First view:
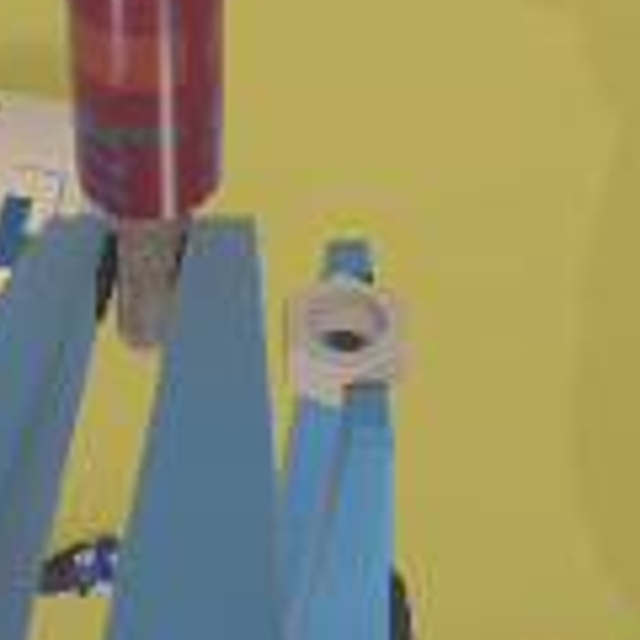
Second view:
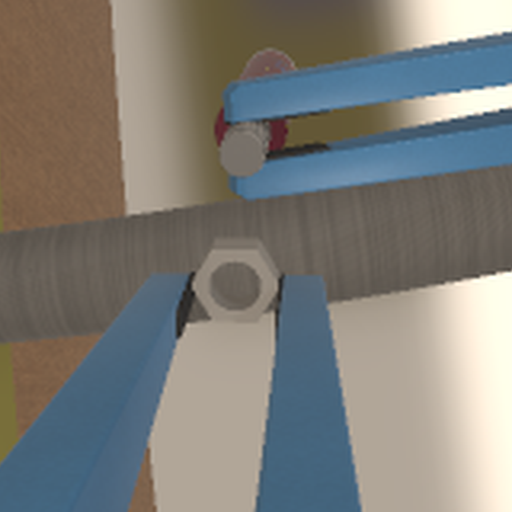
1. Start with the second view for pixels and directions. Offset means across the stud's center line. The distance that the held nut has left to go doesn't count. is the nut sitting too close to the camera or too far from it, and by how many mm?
too far from the camera, 20.1 mm

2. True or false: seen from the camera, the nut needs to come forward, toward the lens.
True

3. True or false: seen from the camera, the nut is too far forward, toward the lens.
False
